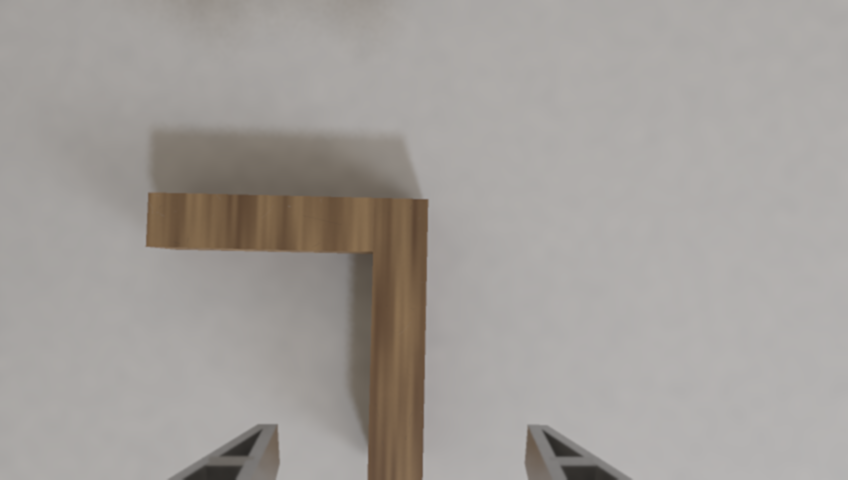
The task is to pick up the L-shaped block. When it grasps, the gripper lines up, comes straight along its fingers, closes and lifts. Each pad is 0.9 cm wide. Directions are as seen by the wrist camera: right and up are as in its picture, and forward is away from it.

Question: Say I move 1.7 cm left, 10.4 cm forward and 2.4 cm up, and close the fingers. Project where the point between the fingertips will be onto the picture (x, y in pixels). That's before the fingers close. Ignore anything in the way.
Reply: (367, 288)

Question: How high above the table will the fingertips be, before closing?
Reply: 2.8 cm

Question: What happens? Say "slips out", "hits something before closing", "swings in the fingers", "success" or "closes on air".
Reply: success
